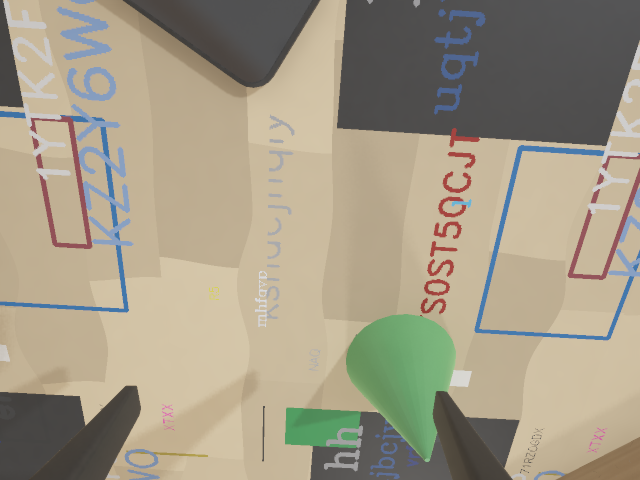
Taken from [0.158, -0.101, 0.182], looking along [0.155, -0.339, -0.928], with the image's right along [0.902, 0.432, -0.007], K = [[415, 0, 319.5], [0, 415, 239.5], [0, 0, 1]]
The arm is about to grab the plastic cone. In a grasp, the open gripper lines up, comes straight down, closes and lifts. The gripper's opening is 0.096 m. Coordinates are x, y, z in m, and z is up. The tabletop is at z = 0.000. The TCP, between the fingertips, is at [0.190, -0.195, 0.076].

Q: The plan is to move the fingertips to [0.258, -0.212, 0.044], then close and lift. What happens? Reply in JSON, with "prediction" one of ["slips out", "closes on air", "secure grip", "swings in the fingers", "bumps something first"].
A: {"prediction": "secure grip"}

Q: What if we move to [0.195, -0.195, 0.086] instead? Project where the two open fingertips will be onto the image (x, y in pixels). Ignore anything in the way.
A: [141, 425] and [455, 431]

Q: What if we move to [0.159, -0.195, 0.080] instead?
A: [35, 372] and [350, 377]

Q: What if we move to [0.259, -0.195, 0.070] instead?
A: [328, 450] and [591, 455]
